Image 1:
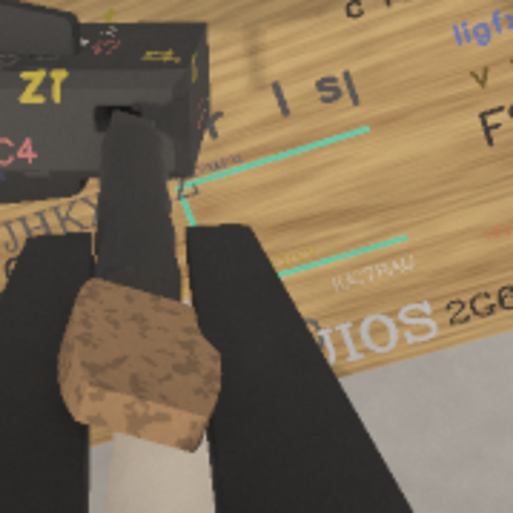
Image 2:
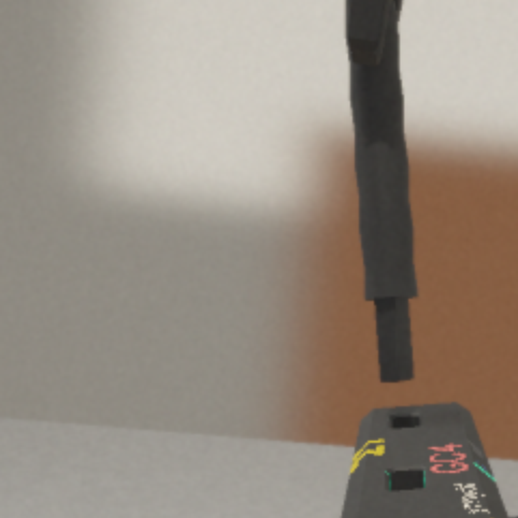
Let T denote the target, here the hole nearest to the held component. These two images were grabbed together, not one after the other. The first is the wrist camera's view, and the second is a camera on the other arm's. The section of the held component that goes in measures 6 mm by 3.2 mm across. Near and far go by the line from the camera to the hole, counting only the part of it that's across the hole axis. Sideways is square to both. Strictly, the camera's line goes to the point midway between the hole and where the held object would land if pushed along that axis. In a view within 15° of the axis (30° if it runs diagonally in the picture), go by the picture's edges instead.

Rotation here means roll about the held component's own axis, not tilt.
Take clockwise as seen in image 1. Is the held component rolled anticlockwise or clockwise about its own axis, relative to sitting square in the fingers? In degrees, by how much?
20 deg clockwise
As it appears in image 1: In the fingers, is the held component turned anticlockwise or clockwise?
Clockwise
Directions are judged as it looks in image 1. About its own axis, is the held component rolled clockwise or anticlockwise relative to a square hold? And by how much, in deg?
20 deg clockwise
